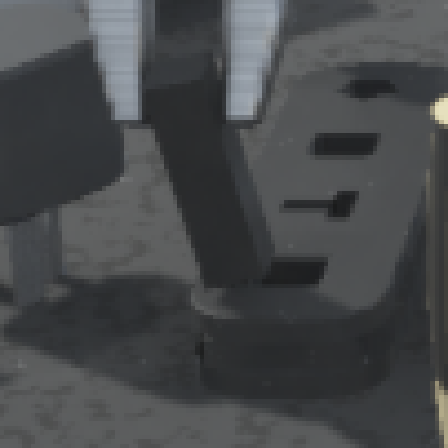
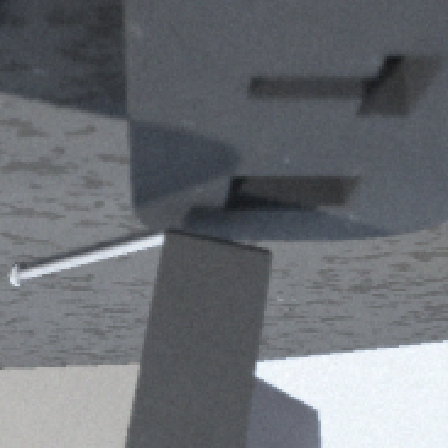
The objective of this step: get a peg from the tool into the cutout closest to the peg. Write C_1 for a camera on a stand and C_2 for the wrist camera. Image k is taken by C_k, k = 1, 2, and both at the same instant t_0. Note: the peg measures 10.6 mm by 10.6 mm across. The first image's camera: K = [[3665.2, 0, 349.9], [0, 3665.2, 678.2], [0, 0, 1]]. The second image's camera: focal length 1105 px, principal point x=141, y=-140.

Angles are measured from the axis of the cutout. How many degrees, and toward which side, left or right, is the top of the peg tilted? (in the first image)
12 degrees, left

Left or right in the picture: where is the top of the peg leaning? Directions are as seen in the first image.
Left

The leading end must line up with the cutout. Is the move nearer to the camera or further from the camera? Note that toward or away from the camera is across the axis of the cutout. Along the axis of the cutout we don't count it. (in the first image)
Further

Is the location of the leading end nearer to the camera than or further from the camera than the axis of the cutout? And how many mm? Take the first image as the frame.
6.2 mm nearer

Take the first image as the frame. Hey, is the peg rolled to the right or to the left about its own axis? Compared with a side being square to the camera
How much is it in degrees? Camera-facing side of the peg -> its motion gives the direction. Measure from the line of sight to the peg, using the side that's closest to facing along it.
Can't tell exactly from this view: probably between 31° left and 2° right. I'd look again from closer, or from another side.

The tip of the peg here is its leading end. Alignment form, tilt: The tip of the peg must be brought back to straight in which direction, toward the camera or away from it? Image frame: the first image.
The tip must be brought back 3° toward the camera.

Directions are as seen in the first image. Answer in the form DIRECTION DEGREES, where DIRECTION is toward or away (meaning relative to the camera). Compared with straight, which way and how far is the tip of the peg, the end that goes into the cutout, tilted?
away 3
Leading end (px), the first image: x=241, y=271
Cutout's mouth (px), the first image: x=290, y=270
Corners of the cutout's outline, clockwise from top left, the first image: x=261, y=256, x=330, y=256, x=319, y=284, x=249, y=284
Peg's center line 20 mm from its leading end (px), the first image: x=206, y=164
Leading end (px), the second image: x=216, y=245
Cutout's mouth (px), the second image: x=291, y=194
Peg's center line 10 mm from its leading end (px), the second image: x=198, y=352
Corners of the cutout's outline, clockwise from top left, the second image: x=232, y=176, x=364, y=176, x=344, y=209, x=224, y=209
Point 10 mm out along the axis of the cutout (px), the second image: x=298, y=305
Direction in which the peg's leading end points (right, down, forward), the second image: [0.20, -0.88, 0.43]
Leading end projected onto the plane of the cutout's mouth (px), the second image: x=215, y=213
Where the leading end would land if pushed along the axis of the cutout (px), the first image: x=242, y=288
